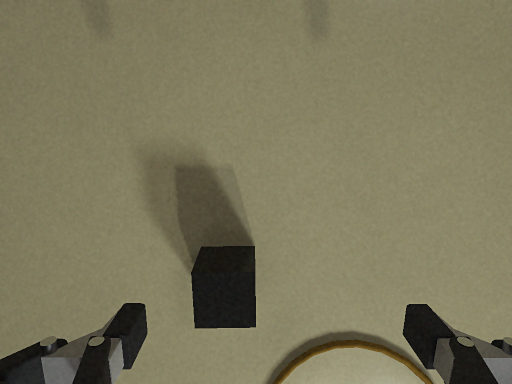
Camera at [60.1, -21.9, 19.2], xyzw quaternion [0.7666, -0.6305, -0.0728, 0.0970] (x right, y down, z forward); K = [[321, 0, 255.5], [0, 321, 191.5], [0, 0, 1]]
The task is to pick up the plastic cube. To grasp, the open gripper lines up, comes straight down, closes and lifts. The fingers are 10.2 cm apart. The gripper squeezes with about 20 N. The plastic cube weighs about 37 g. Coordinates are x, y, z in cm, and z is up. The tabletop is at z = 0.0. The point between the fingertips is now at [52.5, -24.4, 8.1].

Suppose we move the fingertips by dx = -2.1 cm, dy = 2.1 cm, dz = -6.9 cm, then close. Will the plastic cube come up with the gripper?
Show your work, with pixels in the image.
Open fingertips: [145, 272] and [310, 273]
Their height above the table: 1.1 cm
Way in: clear.
The fingers overlap it by 2.3 cm from their tips.
Width at the pads: 3.4 cm
Once gripped, the pads press on it head-on.
Weight: about 37 g
Center of mass: [226, 284], 0.4 cm horizontally from the middle of where it's gripped
The pads can hold that.
Answer: Yes.

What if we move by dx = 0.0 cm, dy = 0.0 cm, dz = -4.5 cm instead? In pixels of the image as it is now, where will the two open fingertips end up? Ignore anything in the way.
[174, 265] and [365, 266]

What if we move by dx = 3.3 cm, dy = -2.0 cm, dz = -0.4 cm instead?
[213, 246] and [474, 248]

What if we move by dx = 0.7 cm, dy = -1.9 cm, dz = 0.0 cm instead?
[197, 310] and [455, 311]
